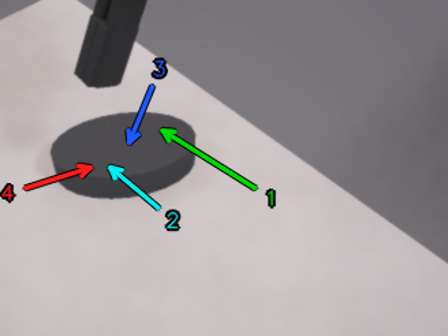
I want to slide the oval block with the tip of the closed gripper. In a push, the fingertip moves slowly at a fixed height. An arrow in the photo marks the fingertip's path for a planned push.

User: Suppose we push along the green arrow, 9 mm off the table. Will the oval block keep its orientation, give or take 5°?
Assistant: No
